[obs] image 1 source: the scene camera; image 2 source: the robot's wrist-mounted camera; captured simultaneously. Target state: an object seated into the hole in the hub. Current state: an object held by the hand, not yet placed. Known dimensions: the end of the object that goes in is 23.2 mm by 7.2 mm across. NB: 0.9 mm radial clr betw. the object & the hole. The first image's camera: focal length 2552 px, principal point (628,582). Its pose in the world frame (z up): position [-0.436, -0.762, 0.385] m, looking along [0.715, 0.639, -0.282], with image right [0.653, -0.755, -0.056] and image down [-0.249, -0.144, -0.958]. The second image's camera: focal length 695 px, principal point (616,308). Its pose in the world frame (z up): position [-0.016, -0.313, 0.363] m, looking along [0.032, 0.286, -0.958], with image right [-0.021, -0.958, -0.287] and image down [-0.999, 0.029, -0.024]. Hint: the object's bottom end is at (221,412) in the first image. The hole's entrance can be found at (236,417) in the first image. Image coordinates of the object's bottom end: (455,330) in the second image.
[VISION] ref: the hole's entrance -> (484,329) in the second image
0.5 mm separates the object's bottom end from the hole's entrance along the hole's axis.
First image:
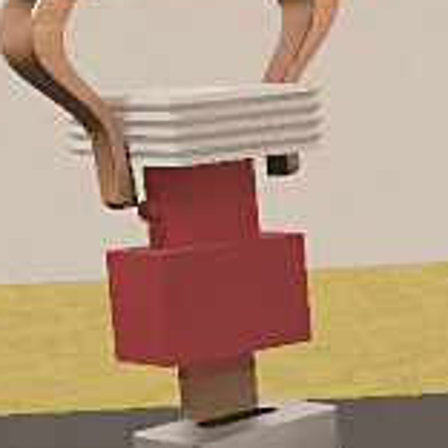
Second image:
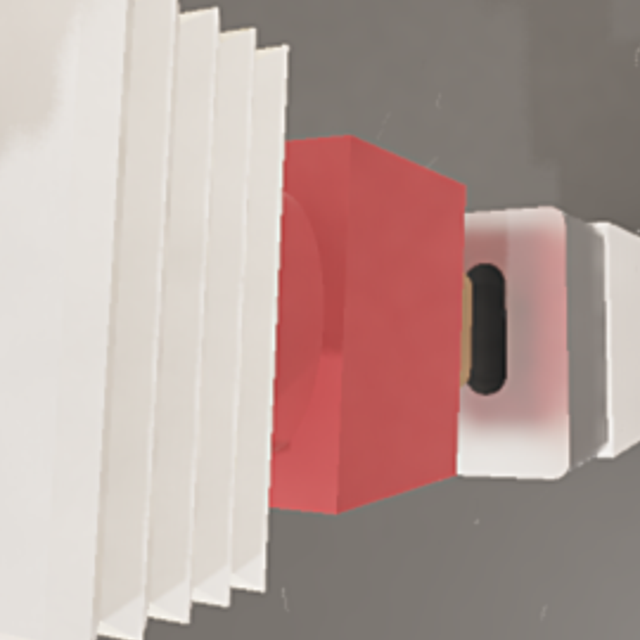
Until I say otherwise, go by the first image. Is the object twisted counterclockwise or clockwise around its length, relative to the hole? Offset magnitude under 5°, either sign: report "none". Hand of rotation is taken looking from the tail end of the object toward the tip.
none
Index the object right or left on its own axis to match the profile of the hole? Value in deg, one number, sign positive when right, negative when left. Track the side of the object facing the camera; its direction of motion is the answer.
2
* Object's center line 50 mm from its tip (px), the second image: (240,319)
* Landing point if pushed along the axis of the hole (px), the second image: (456,330)
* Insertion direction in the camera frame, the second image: [0.29, 0.02, 0.96]
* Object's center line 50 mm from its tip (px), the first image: (204,222)
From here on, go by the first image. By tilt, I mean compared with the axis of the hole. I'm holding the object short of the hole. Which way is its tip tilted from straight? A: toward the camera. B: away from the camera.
A
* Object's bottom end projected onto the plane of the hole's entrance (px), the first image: (221,414)
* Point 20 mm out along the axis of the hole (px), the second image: (427,329)
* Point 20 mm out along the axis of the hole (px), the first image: (229,341)
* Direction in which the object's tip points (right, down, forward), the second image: [0.31, 0.06, 0.95]
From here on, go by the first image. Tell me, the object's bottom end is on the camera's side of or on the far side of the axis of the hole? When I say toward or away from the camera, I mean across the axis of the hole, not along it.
Far side
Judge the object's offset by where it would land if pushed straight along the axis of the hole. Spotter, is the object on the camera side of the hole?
No
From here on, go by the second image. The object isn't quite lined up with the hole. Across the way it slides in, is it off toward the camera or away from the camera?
away
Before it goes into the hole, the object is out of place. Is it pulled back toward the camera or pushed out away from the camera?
Pushed out
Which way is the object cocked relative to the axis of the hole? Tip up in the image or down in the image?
Down
